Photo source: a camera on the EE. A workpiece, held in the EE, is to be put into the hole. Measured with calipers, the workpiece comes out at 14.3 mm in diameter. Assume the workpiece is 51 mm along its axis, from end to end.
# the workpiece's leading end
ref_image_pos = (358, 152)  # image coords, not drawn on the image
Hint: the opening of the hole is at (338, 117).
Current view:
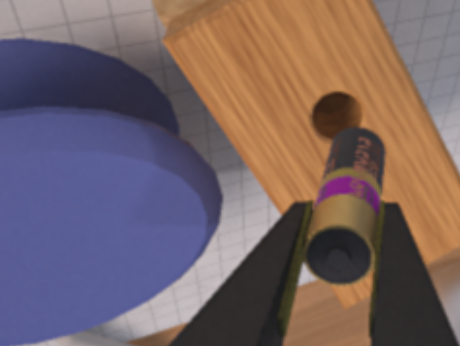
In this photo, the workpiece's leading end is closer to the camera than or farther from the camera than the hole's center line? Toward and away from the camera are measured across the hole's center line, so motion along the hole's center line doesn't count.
Closer
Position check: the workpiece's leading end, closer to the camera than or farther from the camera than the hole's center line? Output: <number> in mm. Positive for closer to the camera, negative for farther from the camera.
+3
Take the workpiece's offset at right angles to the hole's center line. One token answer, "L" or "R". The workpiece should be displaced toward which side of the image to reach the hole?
L
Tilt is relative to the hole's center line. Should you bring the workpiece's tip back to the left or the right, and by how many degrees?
The left, 13°
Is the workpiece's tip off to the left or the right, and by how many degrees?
The right, 13°
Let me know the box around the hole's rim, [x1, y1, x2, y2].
[312, 92, 363, 141]
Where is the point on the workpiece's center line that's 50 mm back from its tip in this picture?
(339, 257)
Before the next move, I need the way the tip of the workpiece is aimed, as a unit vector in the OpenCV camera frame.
[0.01, -0.47, 0.88]
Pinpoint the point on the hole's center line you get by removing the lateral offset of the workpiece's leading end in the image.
(357, 162)
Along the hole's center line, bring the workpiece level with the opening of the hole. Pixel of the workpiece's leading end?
(338, 108)
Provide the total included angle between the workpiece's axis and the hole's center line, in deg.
14°
